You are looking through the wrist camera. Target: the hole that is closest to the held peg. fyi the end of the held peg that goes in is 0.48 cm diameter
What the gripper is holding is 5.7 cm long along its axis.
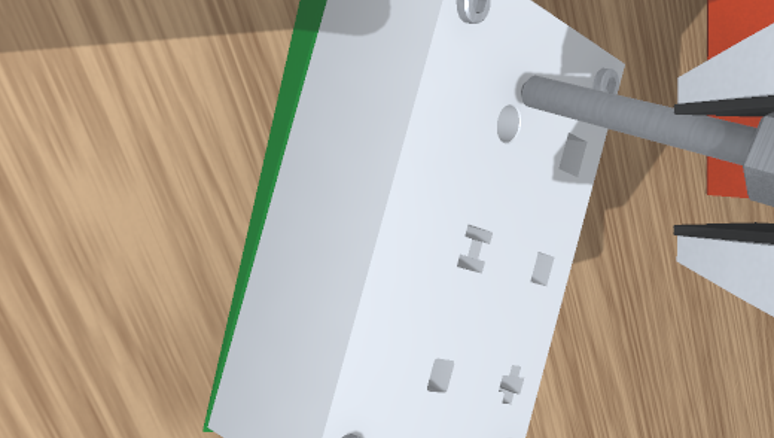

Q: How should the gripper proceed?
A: Tilt the held peg's back end 8° toward the top of the picture, pivoting on its tip. Move the held peg 5.4 mm toward the bottom of the picture and 1.1 mm to the near side. Then slide it straight in.
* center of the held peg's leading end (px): (527, 90)
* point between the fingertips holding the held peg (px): (714, 169)
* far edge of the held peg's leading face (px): (533, 90)
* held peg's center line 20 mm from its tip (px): (648, 121)
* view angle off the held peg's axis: 54°
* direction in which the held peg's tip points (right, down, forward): [-0.60, -0.29, 0.75]
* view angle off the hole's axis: 55°
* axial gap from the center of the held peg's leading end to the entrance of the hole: 1.7 mm
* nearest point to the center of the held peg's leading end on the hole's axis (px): (518, 125)
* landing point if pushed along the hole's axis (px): (518, 89)
